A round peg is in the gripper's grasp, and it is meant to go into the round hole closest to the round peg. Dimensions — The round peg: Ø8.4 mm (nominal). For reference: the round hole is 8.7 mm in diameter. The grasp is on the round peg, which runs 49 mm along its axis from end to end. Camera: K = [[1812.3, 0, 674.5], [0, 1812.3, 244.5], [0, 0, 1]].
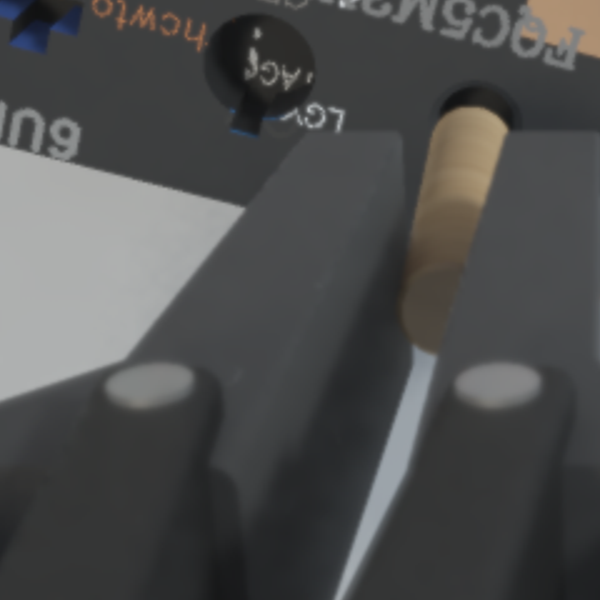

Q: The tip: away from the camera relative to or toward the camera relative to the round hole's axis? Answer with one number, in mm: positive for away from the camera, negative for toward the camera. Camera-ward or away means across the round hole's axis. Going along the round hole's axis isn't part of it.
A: -2
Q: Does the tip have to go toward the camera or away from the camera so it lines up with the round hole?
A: away
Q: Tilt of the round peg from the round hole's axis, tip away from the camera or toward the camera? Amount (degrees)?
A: away, 2.2 degrees
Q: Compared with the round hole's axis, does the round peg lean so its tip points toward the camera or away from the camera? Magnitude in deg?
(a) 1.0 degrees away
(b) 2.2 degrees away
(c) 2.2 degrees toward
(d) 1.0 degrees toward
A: b
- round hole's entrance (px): (475, 125)
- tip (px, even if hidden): (471, 144)
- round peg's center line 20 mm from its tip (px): (463, 201)
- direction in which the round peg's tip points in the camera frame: [-0.07, -0.33, 0.94]
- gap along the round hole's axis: 11 mm
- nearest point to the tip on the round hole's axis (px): (471, 157)
